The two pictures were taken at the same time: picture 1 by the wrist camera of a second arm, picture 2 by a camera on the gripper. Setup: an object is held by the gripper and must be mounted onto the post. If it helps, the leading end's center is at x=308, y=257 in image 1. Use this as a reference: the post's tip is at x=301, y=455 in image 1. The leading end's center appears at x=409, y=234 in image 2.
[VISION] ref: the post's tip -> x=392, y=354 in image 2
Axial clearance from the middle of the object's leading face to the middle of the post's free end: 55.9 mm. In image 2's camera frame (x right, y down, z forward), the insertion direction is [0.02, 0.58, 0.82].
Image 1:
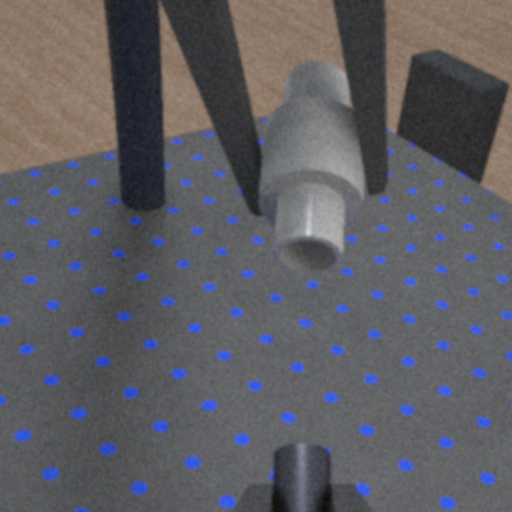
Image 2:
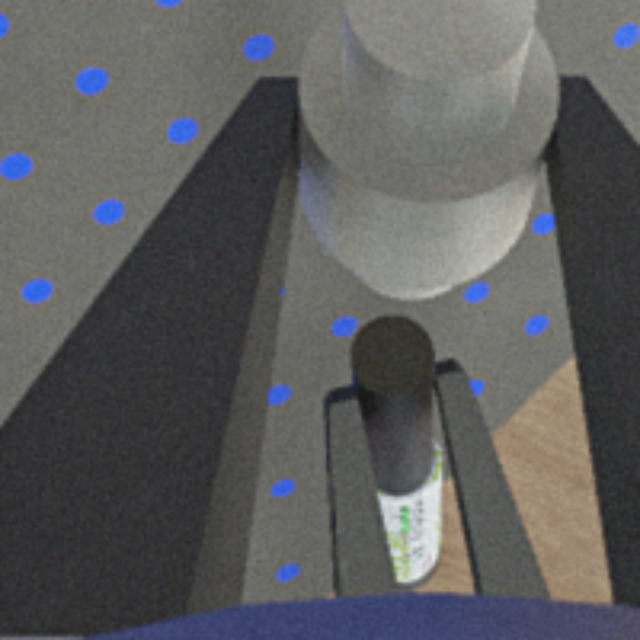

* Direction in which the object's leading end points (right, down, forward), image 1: [-0.05, 0.93, -0.36]
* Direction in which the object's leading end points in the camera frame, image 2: [-0.04, 0.54, 0.84]
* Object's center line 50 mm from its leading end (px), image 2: x=434, y=46
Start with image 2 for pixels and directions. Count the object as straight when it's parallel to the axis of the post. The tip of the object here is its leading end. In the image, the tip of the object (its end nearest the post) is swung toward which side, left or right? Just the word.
left
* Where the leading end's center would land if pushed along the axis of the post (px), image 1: x=309, y=444
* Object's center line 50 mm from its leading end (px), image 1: x=315, y=113
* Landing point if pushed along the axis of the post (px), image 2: x=411, y=386
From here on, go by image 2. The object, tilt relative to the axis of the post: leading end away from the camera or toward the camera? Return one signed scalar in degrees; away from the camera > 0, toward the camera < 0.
3
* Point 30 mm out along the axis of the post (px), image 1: x=301, y=351
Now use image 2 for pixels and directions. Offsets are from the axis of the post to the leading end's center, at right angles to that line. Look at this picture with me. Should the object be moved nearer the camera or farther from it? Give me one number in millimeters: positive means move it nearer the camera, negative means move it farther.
-5.6 mm
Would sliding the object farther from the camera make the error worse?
No
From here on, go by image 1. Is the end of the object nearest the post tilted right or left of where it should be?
left
